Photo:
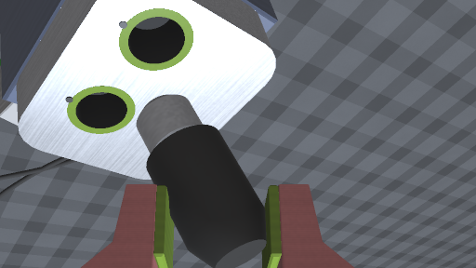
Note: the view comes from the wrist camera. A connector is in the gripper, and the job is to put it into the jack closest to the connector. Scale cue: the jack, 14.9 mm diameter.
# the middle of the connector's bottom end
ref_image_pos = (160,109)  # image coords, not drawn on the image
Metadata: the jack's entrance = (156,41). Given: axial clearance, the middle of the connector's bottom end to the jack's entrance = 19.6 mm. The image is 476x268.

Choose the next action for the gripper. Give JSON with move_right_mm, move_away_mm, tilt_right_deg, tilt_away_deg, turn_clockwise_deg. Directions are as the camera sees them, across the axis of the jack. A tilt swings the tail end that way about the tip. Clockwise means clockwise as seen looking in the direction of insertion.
{"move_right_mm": 3.1, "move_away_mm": -3.9, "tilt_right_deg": -14, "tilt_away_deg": -7, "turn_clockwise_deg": 0}
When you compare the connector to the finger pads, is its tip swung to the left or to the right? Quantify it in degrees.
Left, 26.6 deg
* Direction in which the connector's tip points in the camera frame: [-0.45, -0.82, 0.35]
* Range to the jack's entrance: 14.7 cm
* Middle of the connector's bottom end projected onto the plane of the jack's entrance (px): (148,55)
